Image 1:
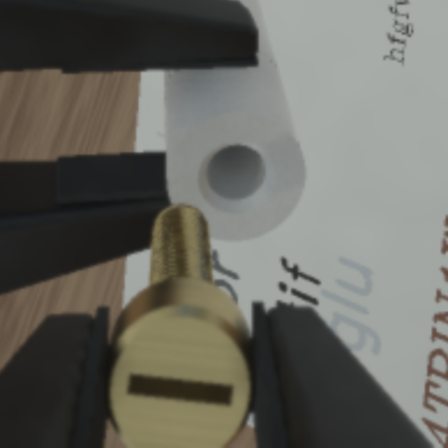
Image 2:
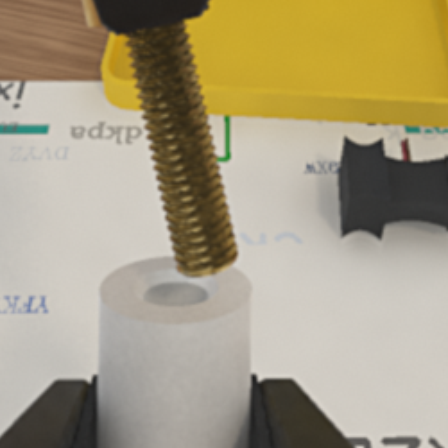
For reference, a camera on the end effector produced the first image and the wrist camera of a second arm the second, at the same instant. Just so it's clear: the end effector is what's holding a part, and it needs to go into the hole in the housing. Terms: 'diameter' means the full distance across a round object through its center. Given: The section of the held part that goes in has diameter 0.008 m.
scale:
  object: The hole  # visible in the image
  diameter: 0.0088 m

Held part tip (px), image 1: (181, 231)
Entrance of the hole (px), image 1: (236, 177)
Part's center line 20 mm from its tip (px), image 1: (180, 299)
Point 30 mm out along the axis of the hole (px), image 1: (260, 327)
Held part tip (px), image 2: (208, 262)
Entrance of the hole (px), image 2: (176, 286)
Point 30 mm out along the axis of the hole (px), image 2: (180, 62)
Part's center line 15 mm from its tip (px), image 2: (181, 145)
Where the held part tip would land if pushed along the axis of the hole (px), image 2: (207, 315)
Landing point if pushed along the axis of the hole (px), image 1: (179, 202)

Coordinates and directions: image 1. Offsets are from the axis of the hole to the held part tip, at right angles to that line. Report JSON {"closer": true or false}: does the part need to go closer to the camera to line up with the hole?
{"closer": true}

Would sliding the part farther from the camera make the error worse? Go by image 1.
Yes

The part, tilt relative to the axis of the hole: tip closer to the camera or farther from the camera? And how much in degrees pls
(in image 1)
14° farther

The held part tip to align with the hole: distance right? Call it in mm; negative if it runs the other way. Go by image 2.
-4.0

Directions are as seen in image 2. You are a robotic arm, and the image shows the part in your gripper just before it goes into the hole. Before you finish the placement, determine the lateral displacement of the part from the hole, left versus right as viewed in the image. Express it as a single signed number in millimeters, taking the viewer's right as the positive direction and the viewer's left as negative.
+4.0 mm

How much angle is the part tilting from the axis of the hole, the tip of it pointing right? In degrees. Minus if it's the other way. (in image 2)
13

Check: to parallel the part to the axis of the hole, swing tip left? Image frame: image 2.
Yes
